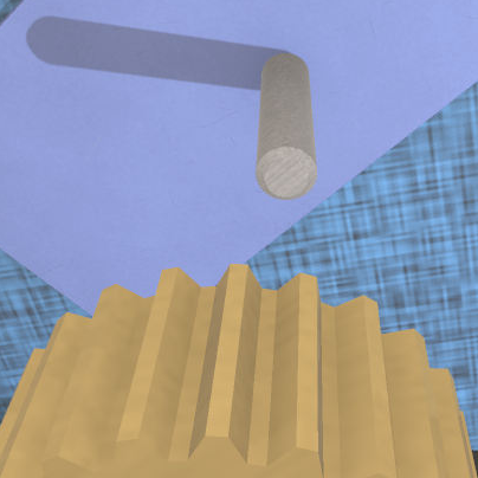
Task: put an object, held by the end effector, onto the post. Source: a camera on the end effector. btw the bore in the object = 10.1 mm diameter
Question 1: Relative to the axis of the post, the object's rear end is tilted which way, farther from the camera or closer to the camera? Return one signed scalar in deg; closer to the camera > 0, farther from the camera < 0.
-2.4
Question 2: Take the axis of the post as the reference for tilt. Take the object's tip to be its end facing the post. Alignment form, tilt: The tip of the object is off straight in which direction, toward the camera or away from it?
The tip is off straight by 2.4° toward the camera.
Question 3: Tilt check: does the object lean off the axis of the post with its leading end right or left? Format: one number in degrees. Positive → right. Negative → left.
1.9
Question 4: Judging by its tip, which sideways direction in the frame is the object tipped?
Right
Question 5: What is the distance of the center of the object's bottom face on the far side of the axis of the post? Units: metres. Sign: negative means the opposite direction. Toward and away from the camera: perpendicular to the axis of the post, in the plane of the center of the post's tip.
0.005
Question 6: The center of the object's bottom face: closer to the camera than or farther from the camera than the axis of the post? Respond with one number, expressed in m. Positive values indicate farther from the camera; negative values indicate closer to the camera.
0.005
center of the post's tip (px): [286, 178]
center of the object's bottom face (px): [239, 436]
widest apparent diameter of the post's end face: 44 px
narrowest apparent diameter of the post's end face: 37 px
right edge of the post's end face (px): [308, 179]
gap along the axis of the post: 0.044 m
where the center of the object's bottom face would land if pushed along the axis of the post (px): [253, 203]
